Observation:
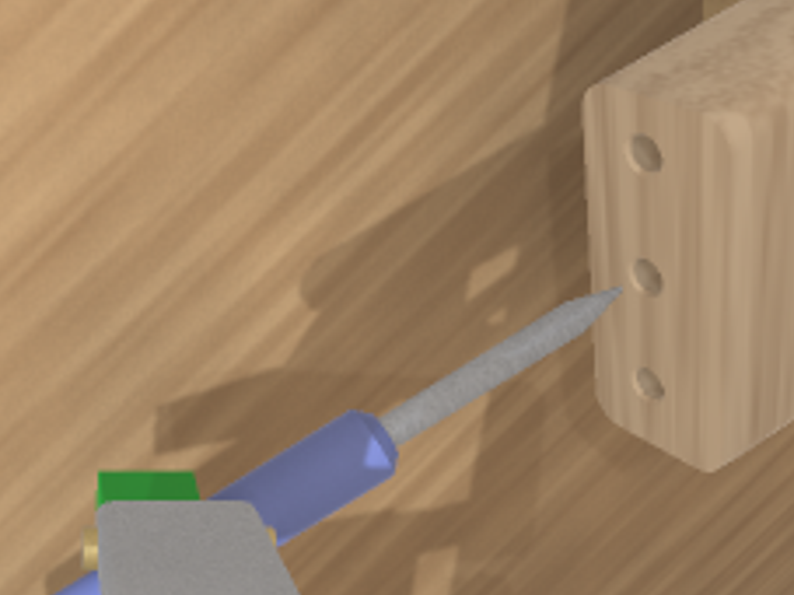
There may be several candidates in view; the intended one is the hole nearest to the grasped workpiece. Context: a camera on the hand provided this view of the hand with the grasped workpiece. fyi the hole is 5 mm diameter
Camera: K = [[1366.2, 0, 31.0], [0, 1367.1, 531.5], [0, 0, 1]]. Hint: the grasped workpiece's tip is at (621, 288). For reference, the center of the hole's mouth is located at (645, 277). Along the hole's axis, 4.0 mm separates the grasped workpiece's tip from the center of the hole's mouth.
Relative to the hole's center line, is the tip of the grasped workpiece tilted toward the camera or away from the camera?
Toward
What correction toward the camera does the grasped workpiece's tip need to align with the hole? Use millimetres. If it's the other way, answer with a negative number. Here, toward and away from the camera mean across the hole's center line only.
-0.3
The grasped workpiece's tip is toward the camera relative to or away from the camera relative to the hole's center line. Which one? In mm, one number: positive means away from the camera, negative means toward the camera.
-0.3
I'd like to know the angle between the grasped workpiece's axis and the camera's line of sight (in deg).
72 degrees
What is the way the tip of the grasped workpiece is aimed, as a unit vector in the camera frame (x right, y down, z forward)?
[0.84, -0.53, -0.12]
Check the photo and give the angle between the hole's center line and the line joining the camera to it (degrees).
54 degrees
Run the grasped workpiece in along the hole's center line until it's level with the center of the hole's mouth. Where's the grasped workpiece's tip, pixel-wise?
(644, 274)
